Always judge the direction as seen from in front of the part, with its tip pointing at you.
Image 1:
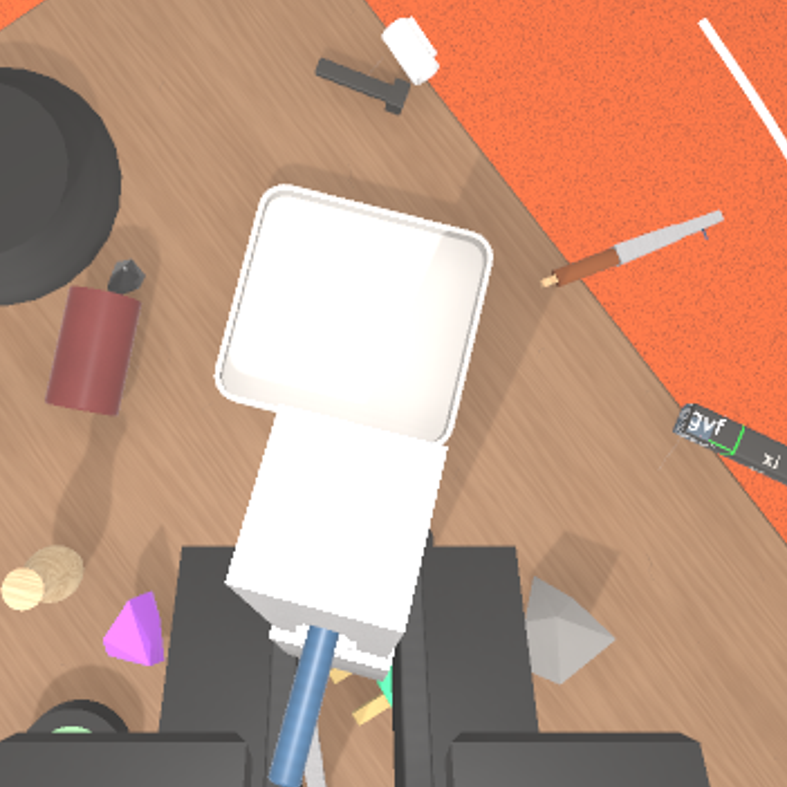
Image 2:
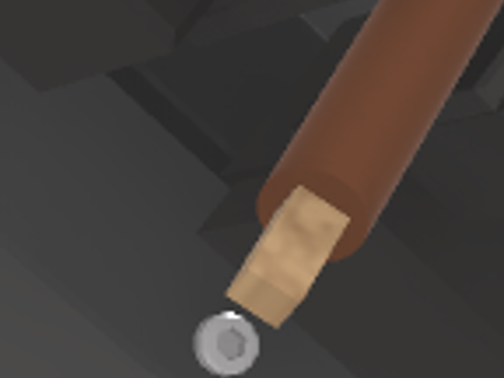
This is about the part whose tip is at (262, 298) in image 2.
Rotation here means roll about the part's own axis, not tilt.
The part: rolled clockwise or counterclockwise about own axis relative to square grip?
counterclockwise
